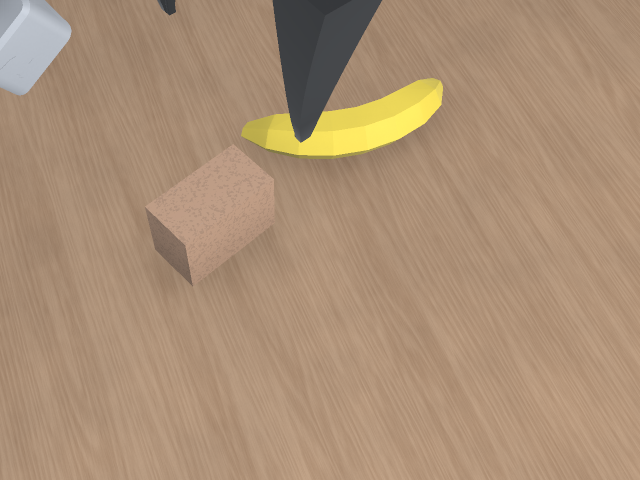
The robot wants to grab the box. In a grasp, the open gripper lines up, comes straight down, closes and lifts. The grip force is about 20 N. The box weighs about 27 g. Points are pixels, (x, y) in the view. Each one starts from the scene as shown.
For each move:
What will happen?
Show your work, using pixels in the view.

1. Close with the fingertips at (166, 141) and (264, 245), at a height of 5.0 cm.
Way in: clear.
Between the pads: nothing. They close 0.4 cm short of it.
Answer: The fingers miss it, and close on air.

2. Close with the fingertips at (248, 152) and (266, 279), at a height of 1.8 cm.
Way in: clear.
The fingers overlap it by 2.8 cm from their tips.
They meet a corner or a slope.
That's too steep for friction to hold.
Answer: It slips out as the fingers close.

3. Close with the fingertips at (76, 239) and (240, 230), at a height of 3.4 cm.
Way in: clear.
The fingers overlap it by 1.2 cm from their tips.
They meet a corner or a slope.
That's too steep for friction to hold.
Answer: It slips out as the fingers close.

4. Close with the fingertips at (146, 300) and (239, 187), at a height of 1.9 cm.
Way in: a finger hits the box at (241, 160).
Answer: A finger hits the box on the way in.

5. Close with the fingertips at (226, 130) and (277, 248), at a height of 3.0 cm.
Way in: clear.
The fingers overlap it by 1.6 cm from their tips.
Width at the pads: 3.7 cm
Once gripped, the pads press on it about 20° from head-on.
Weight: about 27 g
Center of mass: (213, 215), 2.9 cm horizontally from the middle of where it's gripped
The pads can hold that.
Answer: It's held firmly, and lifts cleanly.
